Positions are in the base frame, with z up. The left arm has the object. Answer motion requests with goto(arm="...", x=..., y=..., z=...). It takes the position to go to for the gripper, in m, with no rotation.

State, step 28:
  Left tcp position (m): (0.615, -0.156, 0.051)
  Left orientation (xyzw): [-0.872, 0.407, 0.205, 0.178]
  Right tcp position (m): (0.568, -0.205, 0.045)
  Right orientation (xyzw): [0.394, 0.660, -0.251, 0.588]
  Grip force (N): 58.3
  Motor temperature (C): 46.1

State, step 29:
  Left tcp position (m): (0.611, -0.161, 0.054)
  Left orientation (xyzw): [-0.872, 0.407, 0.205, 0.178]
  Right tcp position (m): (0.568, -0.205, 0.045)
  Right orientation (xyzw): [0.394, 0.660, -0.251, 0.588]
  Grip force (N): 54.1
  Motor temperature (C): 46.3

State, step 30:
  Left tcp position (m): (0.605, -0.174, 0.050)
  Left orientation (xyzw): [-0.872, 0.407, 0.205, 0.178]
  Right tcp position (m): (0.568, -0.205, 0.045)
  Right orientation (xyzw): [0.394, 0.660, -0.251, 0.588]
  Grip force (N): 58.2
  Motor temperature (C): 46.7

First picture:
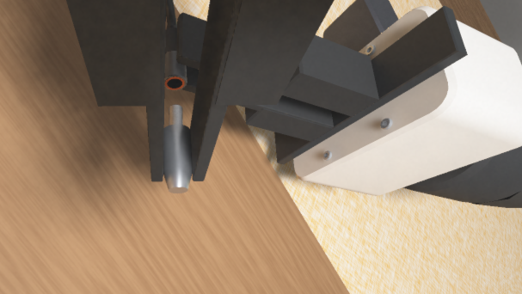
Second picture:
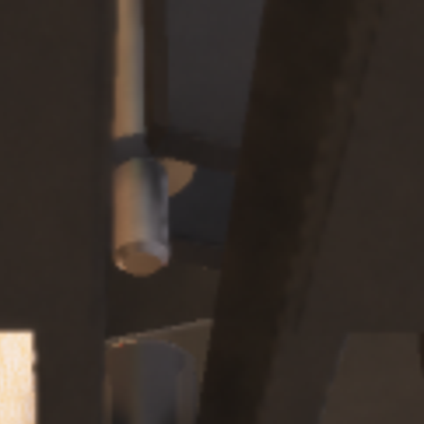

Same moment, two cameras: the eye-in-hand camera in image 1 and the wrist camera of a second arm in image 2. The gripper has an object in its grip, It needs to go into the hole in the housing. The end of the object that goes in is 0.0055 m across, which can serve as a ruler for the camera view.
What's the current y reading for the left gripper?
-0.174 m
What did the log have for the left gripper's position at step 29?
(0.611, -0.161, 0.054)
